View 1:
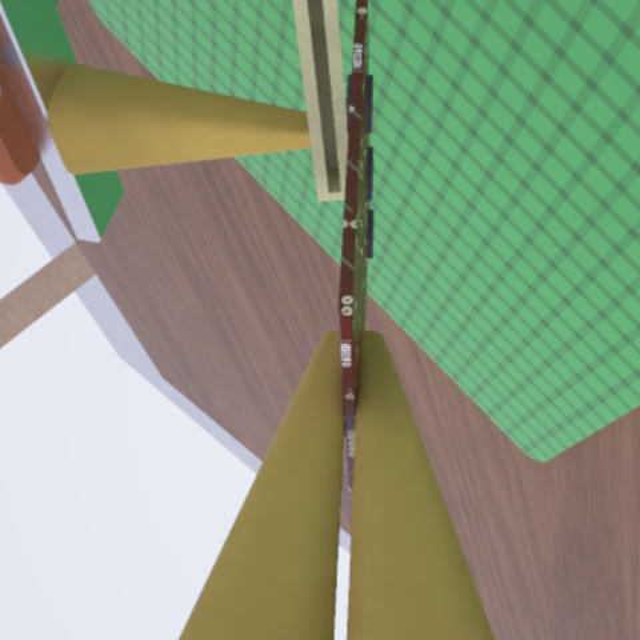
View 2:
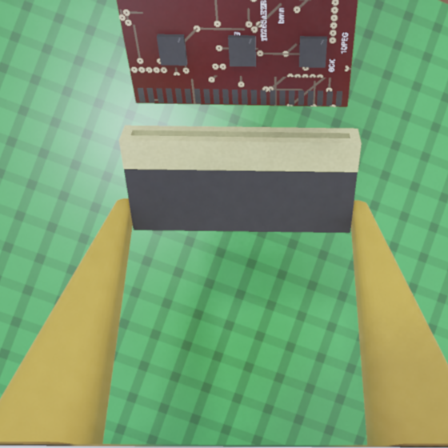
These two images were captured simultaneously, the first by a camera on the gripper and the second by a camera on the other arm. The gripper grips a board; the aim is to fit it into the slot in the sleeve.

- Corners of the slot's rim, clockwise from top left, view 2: (132, 130), (349, 133), (350, 138), (130, 135)
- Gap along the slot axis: 4.1 mm
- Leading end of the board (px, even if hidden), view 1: (364, 110)
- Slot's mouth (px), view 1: (324, 95)
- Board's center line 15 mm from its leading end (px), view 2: (238, 38)
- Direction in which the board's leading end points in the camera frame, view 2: [0.00, 0.70, 0.71]
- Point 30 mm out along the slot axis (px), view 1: (339, 239)
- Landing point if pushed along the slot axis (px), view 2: (241, 120)
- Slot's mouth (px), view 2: (240, 134)
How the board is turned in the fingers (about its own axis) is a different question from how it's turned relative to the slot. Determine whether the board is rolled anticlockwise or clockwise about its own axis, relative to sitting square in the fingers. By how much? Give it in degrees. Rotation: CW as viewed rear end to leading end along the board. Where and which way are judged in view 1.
0 degrees
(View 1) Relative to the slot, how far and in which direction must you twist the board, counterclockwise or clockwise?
Twist it 2° counterclockwise.
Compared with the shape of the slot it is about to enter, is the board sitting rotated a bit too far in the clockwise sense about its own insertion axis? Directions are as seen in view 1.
Yes
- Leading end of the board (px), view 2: (241, 103)
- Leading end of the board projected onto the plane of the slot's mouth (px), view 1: (361, 92)
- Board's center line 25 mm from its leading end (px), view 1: (358, 229)
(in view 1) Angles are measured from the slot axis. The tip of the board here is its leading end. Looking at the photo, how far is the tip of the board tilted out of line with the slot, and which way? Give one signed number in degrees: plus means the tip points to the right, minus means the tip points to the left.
7°
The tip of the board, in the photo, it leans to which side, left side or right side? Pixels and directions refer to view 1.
right
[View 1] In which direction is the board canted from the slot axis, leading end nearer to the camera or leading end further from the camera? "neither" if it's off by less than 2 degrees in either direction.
neither
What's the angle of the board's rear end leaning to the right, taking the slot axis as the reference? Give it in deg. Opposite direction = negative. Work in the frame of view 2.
-1
